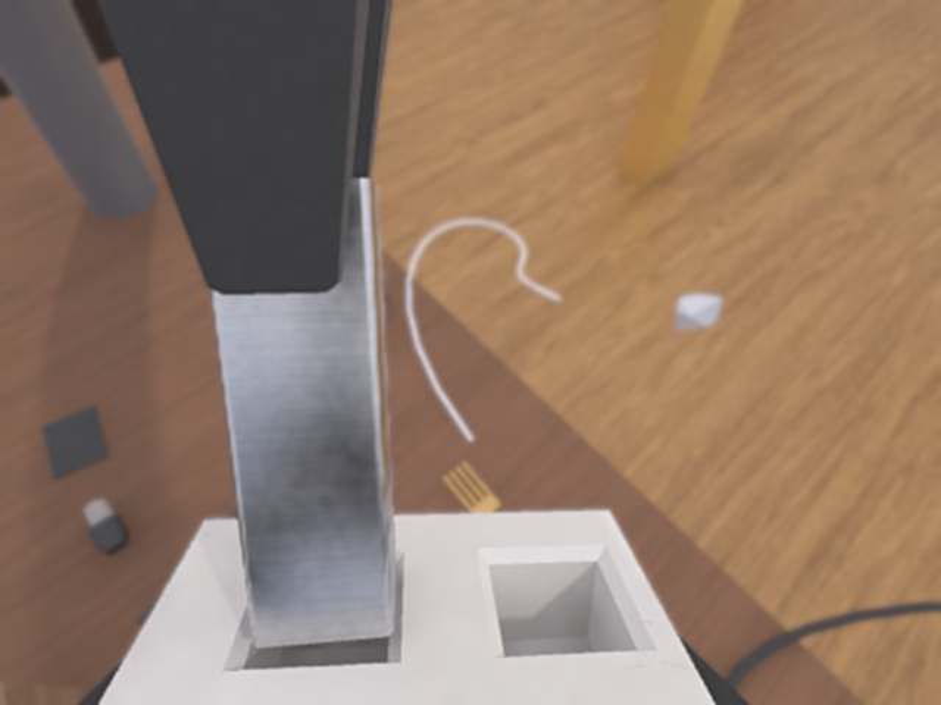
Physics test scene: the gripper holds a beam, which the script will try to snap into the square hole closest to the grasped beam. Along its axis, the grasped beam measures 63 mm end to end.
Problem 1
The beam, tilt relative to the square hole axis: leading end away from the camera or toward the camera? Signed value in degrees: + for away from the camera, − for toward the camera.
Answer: -5
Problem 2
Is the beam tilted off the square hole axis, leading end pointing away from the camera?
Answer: no
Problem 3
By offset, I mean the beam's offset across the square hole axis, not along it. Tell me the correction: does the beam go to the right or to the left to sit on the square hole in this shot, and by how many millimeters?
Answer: To the left, 1.0 millimeters
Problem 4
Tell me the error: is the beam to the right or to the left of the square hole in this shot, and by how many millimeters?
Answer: To the right, 1.0 millimeters
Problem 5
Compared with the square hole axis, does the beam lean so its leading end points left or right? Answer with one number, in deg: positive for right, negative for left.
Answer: 1
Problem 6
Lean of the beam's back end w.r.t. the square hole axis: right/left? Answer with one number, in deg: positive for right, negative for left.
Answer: -1
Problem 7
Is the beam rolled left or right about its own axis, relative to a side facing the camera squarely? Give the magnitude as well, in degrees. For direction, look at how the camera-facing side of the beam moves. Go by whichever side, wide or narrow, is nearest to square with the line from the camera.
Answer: left, 10 deg
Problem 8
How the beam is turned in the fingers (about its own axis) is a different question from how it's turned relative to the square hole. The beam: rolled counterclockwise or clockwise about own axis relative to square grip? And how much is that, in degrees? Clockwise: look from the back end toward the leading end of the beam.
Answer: counterclockwise, 1 deg
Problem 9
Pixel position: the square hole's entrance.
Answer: [325, 602]
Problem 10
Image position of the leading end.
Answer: [331, 596]
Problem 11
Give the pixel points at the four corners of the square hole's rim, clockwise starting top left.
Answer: [274, 561], [392, 558], [387, 652], [241, 658]
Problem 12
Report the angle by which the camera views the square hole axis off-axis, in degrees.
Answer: 48 deg
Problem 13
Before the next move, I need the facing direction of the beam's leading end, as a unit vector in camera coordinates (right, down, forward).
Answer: [0.01, 0.97, 0.24]
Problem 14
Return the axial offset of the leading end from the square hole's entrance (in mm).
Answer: 1.4 mm
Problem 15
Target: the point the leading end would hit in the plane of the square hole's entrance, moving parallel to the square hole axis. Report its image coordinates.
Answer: [332, 603]
